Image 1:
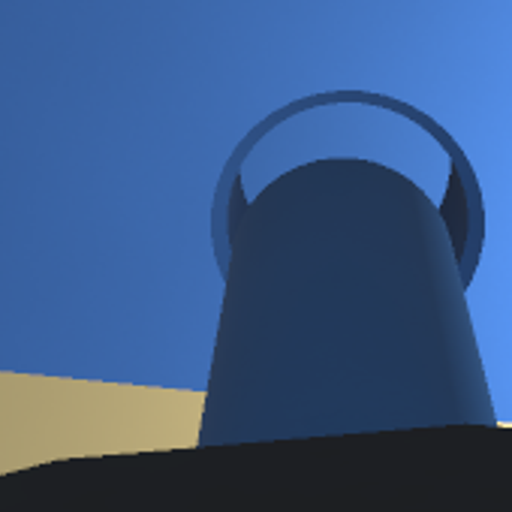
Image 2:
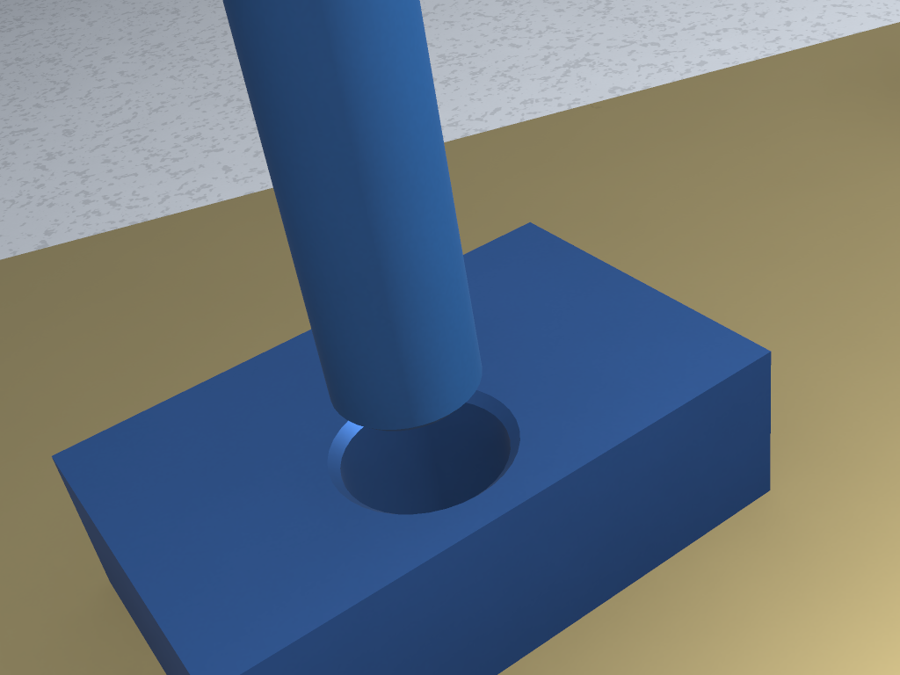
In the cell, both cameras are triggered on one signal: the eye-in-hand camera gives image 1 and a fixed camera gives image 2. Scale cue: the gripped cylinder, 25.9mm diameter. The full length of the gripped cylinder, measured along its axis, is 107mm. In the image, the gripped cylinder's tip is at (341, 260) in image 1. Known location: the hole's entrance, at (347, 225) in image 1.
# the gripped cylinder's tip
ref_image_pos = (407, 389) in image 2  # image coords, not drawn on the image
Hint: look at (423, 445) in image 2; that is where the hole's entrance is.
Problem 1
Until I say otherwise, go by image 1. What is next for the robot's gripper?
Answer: It's lined up and straight, so guide it straight in.
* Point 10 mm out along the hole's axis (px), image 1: (349, 248)
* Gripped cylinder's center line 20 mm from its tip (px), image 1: (343, 317)
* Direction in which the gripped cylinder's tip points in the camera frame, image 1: [0.00, -0.15, 0.99]
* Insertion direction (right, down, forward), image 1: [0.00, -0.15, 0.99]
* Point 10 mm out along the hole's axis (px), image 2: (413, 401)
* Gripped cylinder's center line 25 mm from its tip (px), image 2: (380, 263)
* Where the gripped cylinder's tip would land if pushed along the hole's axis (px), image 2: (421, 449)
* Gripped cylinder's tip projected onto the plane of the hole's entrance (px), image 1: (340, 229)
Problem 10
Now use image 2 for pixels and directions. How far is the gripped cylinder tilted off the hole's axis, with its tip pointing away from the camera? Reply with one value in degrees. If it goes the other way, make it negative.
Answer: 0
